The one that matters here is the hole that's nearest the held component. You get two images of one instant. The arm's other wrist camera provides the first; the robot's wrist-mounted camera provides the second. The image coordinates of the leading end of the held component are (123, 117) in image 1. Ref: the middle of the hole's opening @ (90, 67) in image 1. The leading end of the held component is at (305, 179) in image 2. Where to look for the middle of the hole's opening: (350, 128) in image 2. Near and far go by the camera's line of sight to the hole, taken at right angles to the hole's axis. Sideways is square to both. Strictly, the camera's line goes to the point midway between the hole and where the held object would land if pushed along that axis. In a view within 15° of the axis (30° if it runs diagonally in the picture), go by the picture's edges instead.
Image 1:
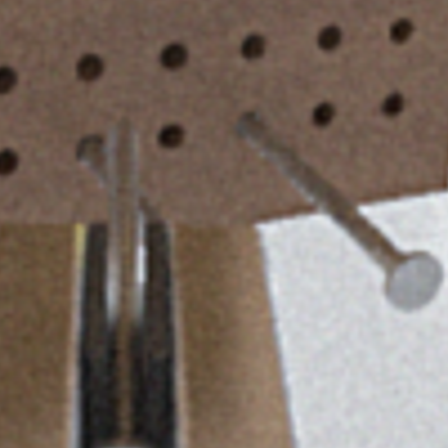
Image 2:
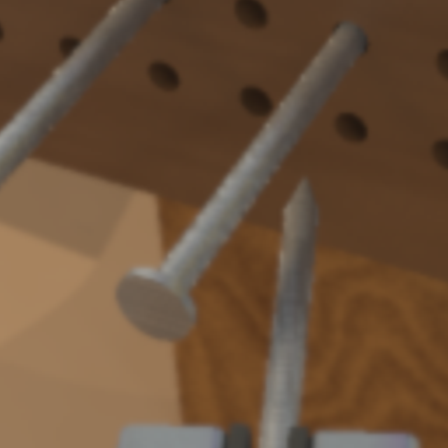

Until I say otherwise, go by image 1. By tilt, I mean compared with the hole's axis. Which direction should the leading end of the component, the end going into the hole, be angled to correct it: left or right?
left
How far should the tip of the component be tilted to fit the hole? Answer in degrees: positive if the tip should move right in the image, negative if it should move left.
-21°
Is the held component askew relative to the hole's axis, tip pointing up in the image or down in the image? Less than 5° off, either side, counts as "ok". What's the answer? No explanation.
ok
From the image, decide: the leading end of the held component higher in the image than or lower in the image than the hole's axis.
Lower
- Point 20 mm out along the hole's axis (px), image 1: (154, 136)
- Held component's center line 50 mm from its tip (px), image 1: (124, 390)
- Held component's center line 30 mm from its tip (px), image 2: (282, 407)
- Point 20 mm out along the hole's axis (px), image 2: (265, 251)
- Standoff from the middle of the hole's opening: 10.9 mm
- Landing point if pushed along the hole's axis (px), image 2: (351, 114)
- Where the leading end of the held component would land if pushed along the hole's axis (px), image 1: (89, 81)
